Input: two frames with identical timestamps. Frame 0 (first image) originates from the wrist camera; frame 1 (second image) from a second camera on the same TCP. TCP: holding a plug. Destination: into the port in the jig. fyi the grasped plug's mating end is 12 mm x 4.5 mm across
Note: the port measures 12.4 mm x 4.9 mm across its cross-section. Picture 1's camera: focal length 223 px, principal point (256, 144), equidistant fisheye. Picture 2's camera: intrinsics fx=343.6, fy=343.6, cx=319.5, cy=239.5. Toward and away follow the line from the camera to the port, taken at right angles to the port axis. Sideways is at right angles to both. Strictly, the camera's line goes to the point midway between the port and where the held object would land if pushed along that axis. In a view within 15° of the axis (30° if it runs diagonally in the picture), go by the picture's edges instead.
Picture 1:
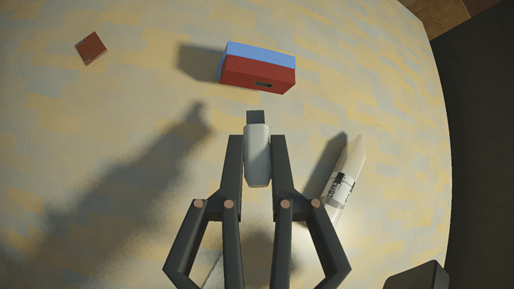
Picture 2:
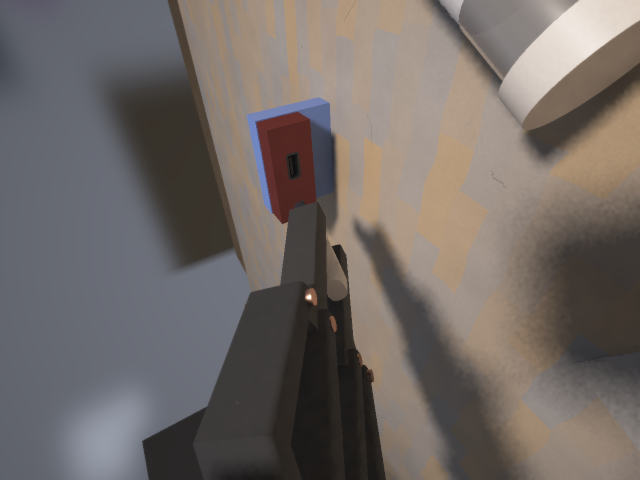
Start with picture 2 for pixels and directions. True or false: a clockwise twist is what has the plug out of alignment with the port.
False
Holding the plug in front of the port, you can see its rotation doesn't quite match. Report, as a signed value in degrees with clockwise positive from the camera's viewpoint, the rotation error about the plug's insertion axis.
-20 degrees
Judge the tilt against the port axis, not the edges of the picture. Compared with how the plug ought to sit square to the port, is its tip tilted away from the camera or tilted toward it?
Away from the camera
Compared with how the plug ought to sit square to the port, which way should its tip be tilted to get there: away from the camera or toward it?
Toward it
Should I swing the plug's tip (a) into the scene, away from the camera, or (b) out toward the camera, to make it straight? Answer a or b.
b
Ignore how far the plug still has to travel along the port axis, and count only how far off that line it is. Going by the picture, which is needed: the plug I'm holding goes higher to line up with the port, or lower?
higher
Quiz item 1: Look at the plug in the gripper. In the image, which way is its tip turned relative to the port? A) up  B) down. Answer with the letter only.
A
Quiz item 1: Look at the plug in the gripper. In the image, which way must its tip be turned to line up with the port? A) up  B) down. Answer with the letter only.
B
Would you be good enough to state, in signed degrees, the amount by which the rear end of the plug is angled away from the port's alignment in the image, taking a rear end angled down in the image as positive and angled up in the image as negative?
+12°
